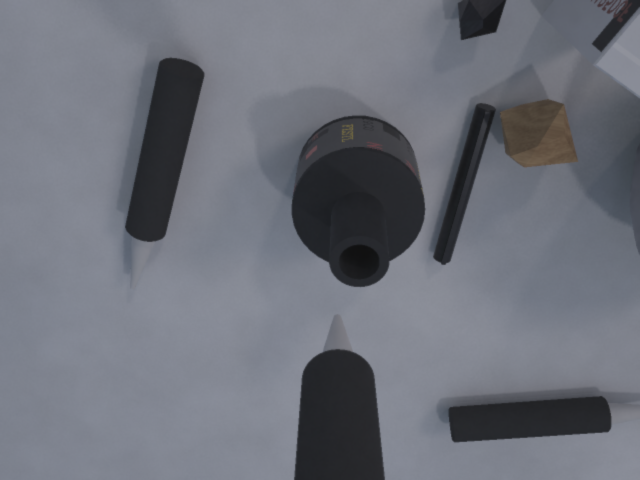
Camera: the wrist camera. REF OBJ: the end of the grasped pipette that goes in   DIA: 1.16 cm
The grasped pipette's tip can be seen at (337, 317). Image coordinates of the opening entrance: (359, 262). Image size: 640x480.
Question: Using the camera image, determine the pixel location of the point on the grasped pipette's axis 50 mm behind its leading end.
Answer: (338, 421)

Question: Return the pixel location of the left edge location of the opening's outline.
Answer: (338, 262)

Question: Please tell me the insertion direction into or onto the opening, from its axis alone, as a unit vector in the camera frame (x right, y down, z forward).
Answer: [0.04, -0.50, 0.86]

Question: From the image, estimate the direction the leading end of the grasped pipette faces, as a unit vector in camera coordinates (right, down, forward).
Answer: [0.02, -0.36, 0.93]

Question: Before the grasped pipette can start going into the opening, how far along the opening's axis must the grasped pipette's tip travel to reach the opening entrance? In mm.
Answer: 40.0 mm

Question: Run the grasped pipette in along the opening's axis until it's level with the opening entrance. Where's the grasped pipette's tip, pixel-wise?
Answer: (339, 247)

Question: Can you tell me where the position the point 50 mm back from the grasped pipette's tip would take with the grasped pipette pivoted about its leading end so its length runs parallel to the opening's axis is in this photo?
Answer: (334, 448)

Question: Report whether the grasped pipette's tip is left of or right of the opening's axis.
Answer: left

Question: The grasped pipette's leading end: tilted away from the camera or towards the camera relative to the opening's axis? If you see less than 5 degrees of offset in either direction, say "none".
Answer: away

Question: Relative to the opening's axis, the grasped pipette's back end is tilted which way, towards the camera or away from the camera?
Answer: towards

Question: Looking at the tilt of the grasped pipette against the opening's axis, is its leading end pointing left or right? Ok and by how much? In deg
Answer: left, 1 degree

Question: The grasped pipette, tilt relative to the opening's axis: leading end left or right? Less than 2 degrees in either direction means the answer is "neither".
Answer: neither

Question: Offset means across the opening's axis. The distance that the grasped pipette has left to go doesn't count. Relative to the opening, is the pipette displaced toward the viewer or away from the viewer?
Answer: Toward the viewer

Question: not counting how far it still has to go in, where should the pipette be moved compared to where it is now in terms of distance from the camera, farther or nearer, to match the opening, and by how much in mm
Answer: farther, 6.0 mm
